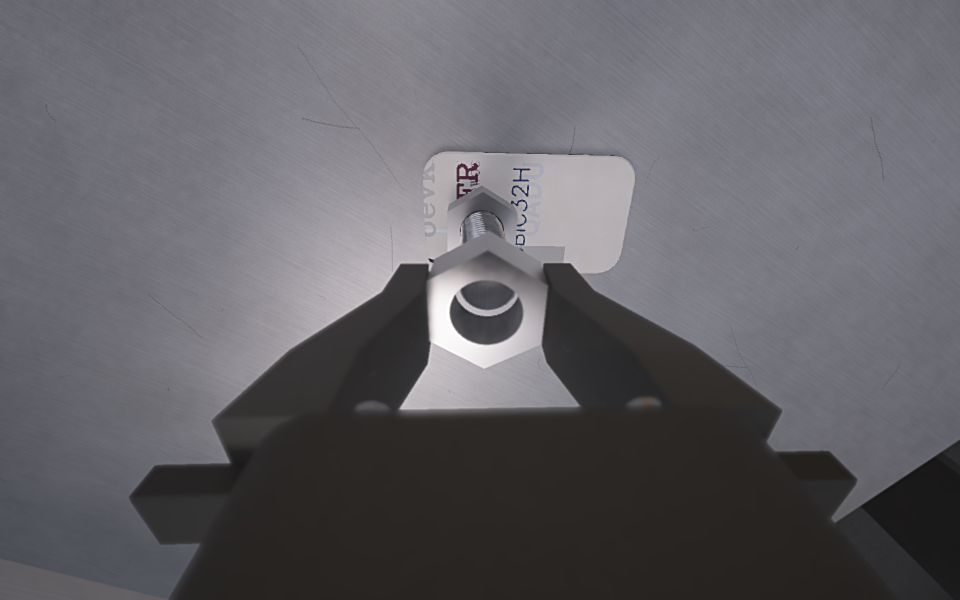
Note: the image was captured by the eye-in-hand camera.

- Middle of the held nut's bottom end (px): (486, 287)
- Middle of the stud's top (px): (488, 284)
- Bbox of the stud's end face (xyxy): [460, 258, 516, 309]
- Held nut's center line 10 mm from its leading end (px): (486, 302)
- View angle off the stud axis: 24°
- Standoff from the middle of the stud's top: 3.6 mm
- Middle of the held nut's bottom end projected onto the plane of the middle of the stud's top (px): (486, 282)

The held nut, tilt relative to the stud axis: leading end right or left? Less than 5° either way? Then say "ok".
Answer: ok

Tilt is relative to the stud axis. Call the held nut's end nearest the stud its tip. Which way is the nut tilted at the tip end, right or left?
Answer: Right

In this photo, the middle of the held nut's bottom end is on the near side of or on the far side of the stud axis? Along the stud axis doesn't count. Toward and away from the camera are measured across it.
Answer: Near side

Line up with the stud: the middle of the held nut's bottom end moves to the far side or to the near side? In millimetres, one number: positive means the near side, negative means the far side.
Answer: -0.8

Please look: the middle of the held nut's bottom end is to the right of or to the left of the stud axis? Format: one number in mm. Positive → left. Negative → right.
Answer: 0.5
